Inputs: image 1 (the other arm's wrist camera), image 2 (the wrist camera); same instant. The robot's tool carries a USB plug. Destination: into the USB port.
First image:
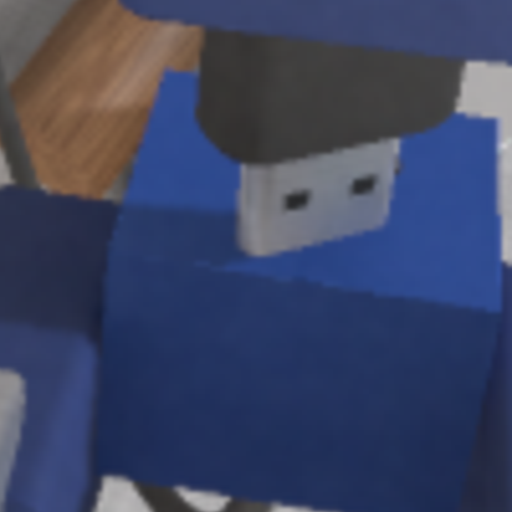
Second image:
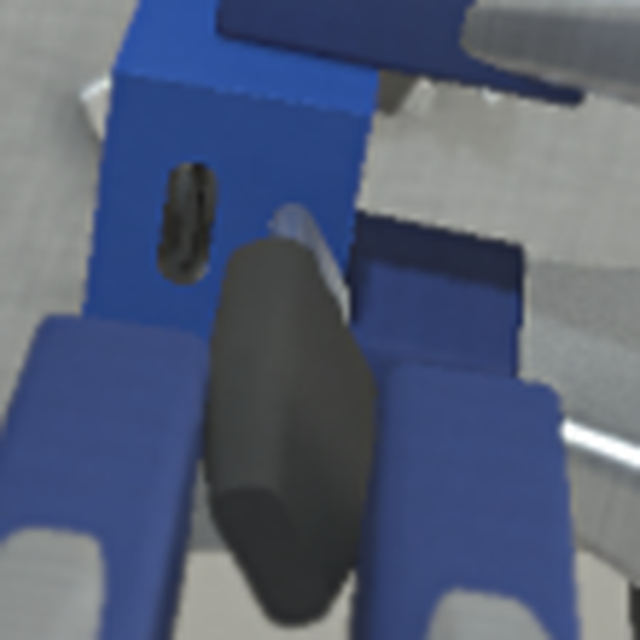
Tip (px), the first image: [311, 229]
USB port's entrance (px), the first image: [320, 154]
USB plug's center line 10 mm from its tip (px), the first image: [334, 65]
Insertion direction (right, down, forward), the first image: [-0.09, 0.87, 0.48]
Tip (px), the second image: [311, 257]
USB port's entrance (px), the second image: [187, 224]
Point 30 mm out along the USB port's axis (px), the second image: [98, 573]
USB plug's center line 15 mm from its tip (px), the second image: [290, 414]
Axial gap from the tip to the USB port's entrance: 1.4 mm
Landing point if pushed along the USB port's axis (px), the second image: [313, 245]
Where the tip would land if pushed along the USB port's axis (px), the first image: [308, 250]

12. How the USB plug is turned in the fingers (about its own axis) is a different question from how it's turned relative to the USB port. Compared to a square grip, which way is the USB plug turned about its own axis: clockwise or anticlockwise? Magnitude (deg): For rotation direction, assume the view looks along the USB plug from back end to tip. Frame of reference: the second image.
30° anticlockwise

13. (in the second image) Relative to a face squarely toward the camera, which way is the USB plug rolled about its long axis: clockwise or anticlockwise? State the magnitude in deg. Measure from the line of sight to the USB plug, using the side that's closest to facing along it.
30° anticlockwise

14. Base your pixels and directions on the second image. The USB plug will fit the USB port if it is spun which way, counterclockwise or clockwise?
clockwise

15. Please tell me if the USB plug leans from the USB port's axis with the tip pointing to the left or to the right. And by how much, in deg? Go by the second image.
0°

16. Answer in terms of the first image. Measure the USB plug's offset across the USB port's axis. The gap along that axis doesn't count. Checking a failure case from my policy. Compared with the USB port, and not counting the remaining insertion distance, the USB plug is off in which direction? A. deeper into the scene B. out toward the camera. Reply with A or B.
B
